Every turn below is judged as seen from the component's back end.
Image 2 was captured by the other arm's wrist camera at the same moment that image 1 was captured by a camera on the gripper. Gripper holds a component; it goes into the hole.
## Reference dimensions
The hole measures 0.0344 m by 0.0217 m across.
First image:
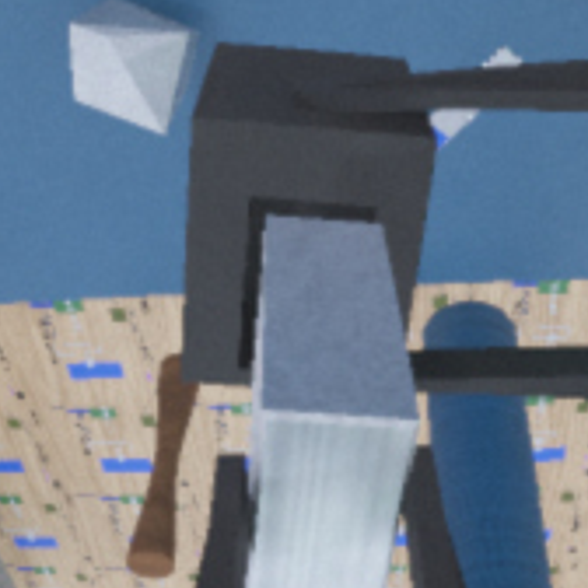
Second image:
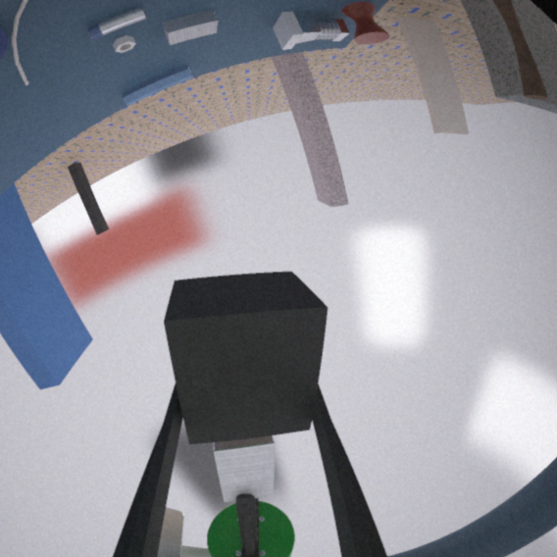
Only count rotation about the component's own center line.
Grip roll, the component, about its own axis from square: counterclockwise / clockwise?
Clockwise
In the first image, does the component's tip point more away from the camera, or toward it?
Away
